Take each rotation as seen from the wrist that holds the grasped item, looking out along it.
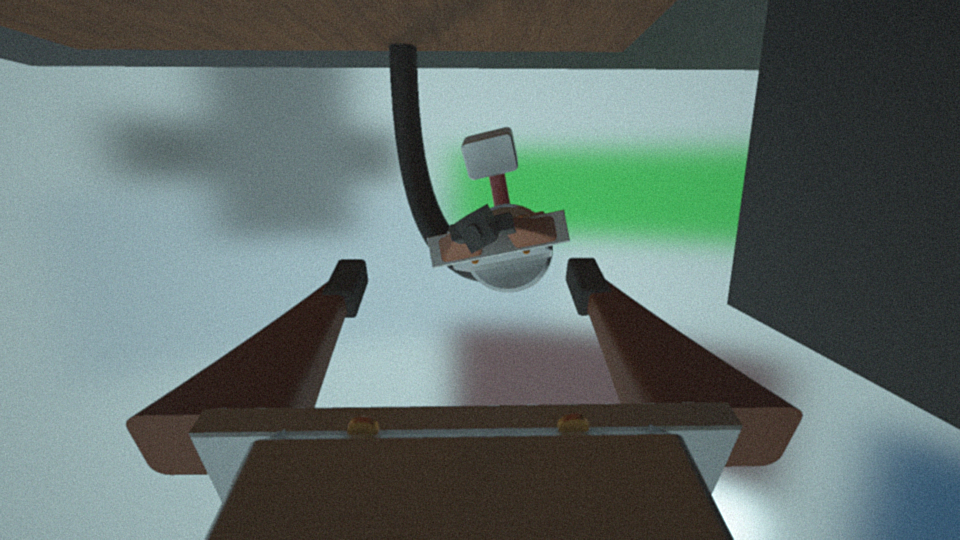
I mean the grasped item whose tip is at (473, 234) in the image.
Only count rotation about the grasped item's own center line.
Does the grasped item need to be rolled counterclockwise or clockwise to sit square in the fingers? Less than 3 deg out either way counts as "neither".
Counterclockwise
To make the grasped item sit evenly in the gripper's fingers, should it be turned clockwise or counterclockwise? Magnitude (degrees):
Counterclockwise, 17 deg
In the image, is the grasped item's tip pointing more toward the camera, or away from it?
Toward
